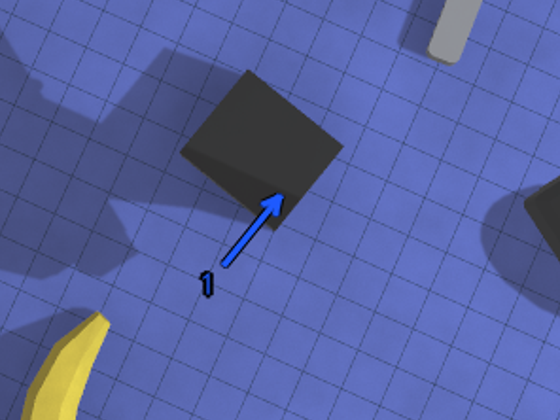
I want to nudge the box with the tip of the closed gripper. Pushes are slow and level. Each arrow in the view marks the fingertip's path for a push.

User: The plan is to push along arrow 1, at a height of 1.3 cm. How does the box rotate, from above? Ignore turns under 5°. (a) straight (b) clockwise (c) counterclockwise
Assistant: c
